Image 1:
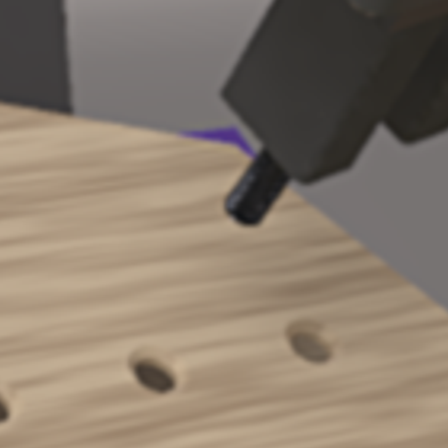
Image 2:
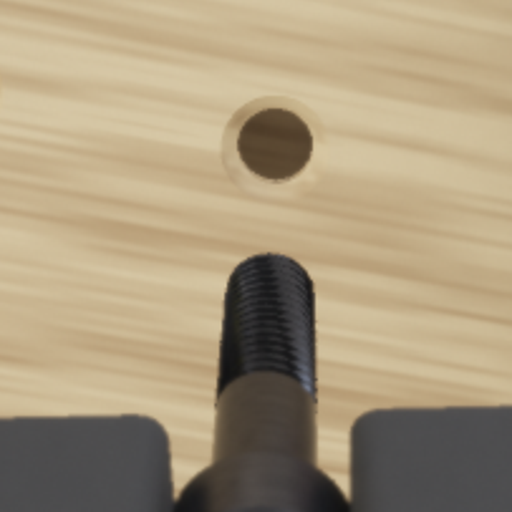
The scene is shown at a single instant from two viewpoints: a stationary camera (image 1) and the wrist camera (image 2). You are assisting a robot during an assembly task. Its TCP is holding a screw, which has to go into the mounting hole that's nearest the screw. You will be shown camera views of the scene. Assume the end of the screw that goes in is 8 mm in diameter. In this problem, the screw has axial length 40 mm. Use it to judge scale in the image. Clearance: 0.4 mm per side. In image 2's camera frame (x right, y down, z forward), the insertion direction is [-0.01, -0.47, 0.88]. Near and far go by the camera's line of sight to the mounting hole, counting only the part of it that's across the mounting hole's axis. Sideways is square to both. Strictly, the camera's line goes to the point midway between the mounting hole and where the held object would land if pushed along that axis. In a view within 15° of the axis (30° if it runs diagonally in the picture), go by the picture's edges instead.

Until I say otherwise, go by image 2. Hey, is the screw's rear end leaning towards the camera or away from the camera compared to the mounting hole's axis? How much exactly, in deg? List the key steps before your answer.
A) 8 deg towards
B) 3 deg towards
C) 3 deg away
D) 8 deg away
If it were straight, the screw would be seen about 21° from end-on
It's seen about 29° from end-on
Its rear end leans 29 - 21 = 8° away from the camera, so its tip points towards the camera
Answer: D
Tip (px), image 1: (242, 211)
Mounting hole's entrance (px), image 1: (158, 369)
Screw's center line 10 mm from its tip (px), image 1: (267, 175)
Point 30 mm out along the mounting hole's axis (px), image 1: (214, 259)
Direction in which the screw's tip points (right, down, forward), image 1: [-0.34, 0.51, 0.79]
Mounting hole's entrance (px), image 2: (275, 150)
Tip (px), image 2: (269, 290)
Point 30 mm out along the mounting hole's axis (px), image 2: (271, 236)
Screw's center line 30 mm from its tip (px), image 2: (263, 498)
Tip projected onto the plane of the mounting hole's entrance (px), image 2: (275, 156)
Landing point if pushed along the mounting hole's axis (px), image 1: (160, 372)
